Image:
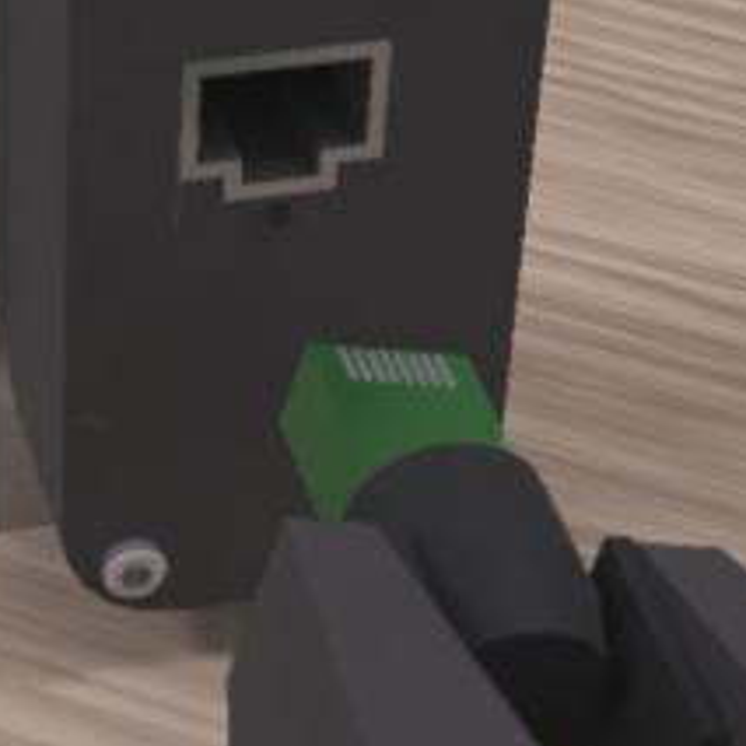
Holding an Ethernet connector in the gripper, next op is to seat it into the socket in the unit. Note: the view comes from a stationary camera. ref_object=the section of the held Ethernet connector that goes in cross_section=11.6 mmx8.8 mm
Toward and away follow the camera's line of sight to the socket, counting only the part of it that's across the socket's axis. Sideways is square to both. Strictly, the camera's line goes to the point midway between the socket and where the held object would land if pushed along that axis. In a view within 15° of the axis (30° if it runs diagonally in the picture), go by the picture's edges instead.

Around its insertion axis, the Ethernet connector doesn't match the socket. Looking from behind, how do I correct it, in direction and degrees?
Counter-clockwise by 14°
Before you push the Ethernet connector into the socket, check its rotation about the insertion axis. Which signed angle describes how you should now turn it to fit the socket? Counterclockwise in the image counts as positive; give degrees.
+14°
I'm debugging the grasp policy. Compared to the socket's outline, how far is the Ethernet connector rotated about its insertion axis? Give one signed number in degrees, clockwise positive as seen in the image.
14°
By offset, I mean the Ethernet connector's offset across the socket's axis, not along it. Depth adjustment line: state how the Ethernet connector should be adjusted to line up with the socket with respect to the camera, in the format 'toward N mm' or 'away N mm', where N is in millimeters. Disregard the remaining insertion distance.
toward 9.1 mm
